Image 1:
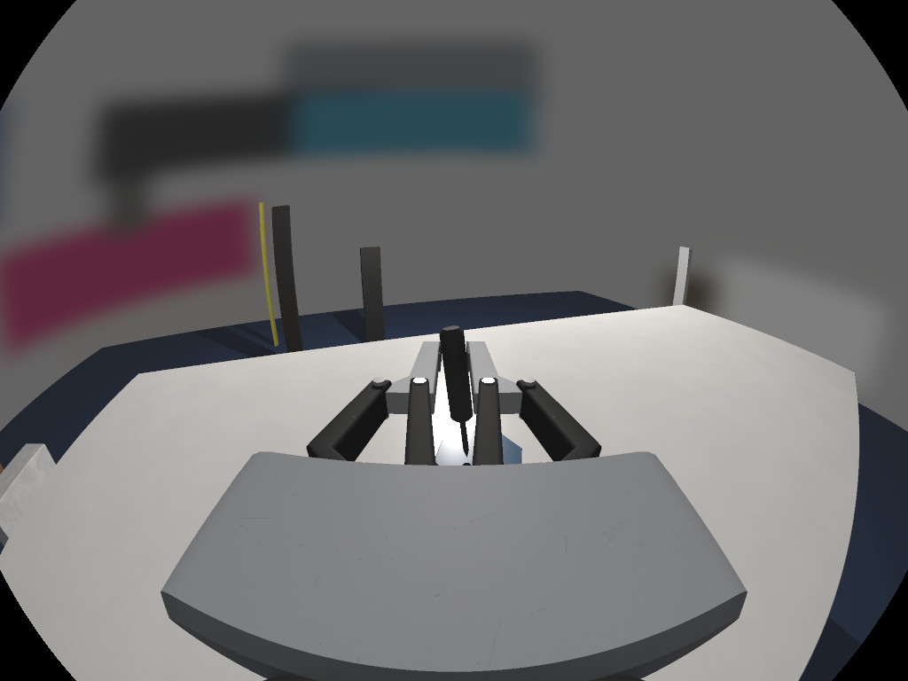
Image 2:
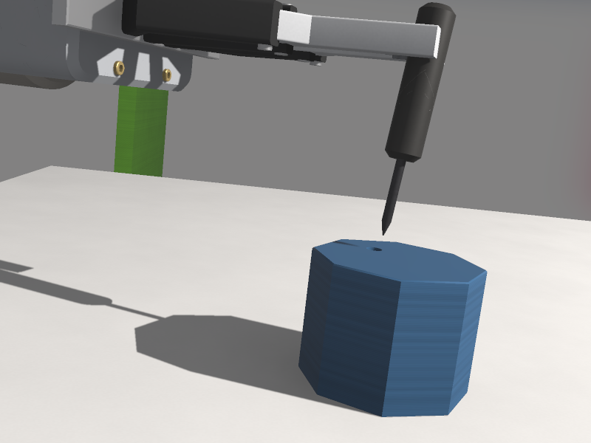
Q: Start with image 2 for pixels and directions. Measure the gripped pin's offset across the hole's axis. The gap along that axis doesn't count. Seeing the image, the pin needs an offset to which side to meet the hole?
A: The left
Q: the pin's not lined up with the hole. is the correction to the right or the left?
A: to the left
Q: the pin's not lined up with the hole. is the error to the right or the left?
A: to the right
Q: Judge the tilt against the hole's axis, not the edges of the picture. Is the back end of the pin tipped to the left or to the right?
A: right
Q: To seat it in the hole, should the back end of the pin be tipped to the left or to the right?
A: left
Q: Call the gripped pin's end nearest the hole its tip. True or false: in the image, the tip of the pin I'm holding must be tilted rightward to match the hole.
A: True
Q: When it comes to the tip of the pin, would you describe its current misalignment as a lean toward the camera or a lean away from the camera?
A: Toward
